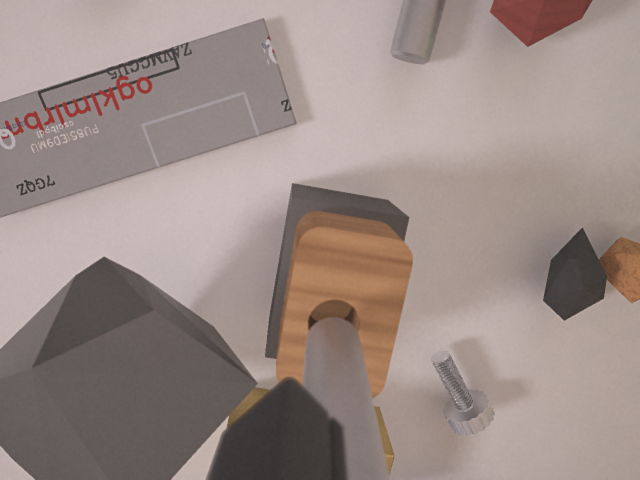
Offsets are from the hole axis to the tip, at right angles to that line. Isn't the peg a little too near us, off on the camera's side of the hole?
No

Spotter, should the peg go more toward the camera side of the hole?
Yes

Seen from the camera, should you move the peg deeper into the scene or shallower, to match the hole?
Shallower

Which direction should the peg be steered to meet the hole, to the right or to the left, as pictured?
It should be steered to the right.

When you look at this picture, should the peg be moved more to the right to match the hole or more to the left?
right

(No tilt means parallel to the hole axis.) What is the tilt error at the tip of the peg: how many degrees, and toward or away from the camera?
3.7° away from the camera

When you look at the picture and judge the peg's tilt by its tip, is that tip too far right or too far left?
The tip is too far right.

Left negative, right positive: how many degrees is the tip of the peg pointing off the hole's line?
2.6°
